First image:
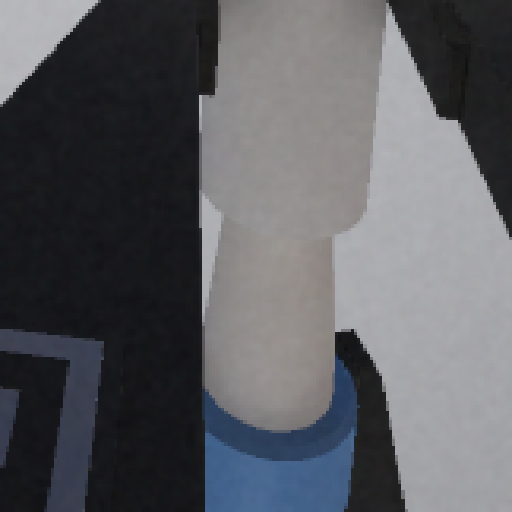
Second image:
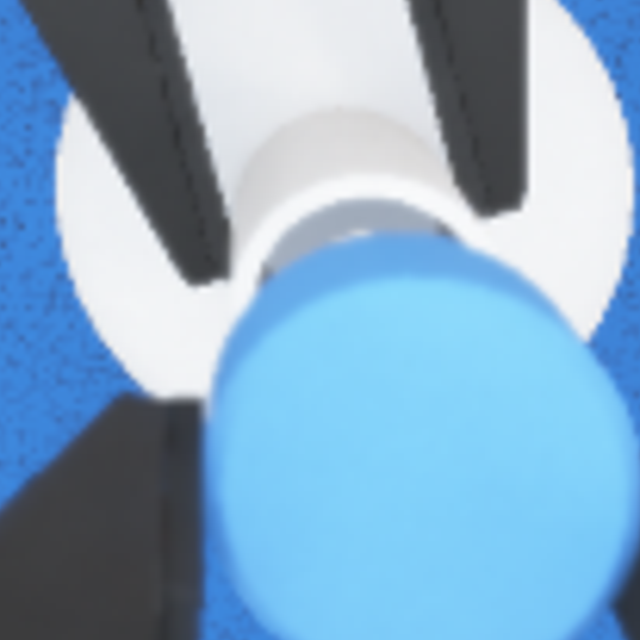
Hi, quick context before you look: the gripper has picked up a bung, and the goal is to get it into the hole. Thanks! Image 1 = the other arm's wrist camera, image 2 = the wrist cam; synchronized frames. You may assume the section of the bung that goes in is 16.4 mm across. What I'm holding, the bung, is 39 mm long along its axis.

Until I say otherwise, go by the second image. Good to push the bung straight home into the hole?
Yes. It's lined up and straight, so push it straight in.
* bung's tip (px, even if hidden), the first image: [280, 199]
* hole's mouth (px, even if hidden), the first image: [280, 183]
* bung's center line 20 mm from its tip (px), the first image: [268, 340]
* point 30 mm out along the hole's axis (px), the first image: [263, 394]
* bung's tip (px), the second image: [372, 317]
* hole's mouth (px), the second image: [370, 310]
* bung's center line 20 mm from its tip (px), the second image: [393, 392]
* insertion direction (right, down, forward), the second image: [0.17, -0.10, 0.98]
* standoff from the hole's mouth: 2 mm
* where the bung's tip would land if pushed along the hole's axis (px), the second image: [370, 310]
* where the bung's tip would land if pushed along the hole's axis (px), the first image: [281, 183]
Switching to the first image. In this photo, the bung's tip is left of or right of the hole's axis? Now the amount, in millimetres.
0 mm
